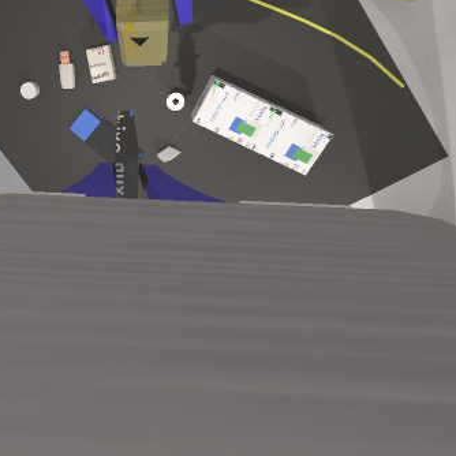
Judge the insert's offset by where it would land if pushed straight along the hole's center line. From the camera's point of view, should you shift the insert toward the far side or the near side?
The near side
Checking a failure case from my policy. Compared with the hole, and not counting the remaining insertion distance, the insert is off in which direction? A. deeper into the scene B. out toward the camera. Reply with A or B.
A
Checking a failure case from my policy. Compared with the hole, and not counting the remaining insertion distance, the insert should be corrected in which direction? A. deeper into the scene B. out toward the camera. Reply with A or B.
B
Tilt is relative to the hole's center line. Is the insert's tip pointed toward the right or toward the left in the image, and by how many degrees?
Toward the left, 3°
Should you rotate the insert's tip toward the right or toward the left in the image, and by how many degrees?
Toward the right, 3°
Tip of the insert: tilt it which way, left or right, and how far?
3° to the right
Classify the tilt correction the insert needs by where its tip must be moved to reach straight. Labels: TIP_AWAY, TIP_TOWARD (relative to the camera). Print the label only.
TIP_AWAY
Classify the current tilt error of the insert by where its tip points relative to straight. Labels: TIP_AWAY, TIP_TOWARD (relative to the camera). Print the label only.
TIP_TOWARD
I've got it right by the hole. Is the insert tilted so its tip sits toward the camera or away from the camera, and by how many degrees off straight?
Tip toward the camera, 5°
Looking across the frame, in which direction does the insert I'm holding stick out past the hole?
To the left.
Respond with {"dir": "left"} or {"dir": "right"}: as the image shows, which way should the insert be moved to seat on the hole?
{"dir": "right"}
